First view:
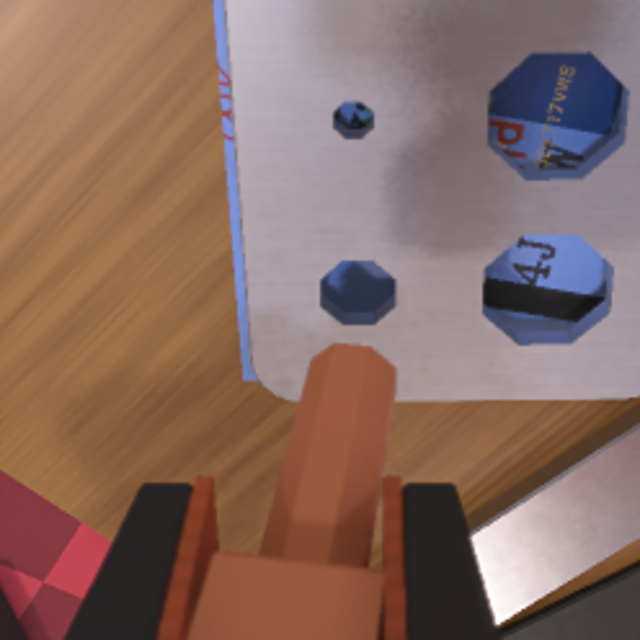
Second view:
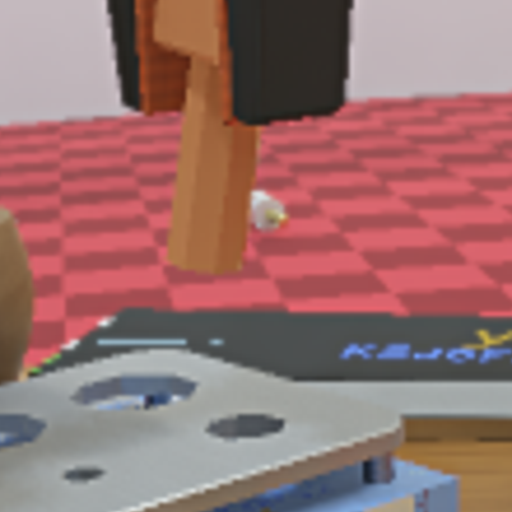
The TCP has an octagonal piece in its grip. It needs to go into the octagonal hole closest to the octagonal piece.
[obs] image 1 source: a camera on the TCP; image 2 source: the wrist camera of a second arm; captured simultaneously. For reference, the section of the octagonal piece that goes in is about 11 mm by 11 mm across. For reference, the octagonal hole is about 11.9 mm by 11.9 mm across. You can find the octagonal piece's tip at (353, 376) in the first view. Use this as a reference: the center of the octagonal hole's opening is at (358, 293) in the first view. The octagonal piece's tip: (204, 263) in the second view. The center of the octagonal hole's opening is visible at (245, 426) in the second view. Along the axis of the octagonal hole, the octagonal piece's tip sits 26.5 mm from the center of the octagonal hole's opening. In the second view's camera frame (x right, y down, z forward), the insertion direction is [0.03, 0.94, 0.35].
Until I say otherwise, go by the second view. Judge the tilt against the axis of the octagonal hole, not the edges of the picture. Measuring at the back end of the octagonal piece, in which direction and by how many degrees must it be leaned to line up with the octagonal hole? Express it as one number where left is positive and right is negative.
+10.4°
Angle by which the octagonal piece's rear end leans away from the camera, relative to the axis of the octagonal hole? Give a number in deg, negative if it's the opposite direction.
-2.0
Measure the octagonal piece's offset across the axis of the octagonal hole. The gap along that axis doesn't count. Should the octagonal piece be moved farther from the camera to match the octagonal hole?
Yes
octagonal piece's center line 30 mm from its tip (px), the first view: (306, 600)
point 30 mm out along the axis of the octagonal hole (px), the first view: (352, 430)
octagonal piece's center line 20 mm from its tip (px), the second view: (222, 130)
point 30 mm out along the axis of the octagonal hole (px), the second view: (234, 234)
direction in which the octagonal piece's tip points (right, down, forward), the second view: [-0.15, 0.92, 0.36]
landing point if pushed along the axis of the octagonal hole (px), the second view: (215, 435)
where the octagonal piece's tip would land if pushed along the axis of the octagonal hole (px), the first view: (358, 262)
